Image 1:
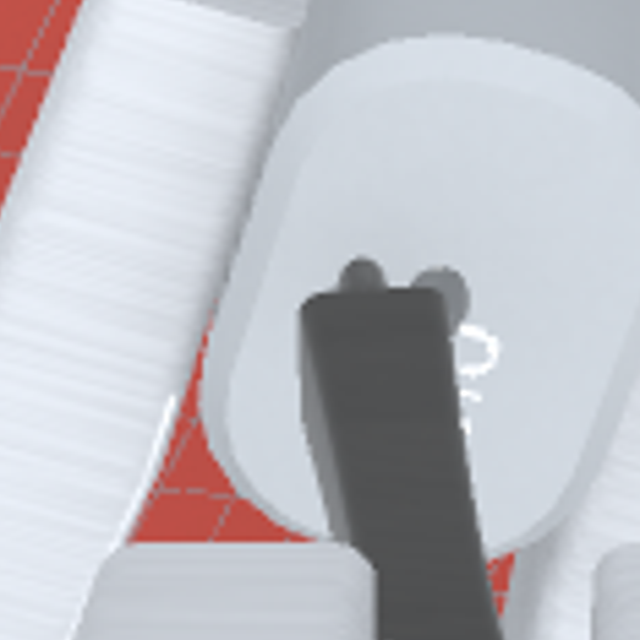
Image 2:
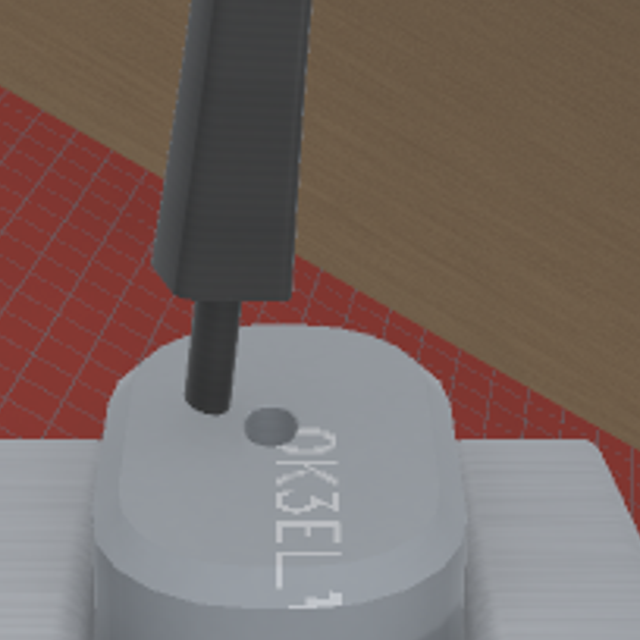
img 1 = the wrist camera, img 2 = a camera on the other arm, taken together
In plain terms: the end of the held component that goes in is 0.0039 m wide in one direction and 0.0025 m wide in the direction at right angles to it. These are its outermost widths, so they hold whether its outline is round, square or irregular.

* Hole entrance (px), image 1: (434, 307)
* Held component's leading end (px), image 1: (361, 294)
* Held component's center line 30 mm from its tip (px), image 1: (422, 617)
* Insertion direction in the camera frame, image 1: [0.04, -0.42, 0.91]
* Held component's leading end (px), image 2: (206, 402)
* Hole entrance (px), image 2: (270, 425)
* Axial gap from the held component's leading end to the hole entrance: 1.2 mm
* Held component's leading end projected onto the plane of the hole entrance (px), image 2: (207, 421)
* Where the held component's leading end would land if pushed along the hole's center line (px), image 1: (363, 280)
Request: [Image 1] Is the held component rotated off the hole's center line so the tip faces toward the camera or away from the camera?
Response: Away
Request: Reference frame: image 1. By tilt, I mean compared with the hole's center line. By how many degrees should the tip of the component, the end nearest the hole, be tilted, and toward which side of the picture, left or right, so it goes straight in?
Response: 8° to the right
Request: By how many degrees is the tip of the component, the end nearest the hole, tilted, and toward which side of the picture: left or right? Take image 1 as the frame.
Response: 8° to the left
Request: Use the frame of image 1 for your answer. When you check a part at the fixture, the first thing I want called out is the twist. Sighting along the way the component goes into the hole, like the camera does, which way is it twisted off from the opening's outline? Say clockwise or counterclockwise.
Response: counterclockwise
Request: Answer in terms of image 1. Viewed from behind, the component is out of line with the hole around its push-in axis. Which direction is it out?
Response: Counterclockwise
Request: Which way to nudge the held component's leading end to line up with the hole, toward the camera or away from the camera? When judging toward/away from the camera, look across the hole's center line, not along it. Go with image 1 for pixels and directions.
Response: Away
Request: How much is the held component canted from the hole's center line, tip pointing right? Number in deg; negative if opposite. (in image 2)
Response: -7
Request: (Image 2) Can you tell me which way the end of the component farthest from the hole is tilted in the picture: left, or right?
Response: Right
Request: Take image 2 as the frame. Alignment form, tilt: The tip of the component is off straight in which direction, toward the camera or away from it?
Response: The tip is off straight by 8° toward the camera.
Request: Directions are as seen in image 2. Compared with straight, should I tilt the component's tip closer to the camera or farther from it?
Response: Farther from the camera.
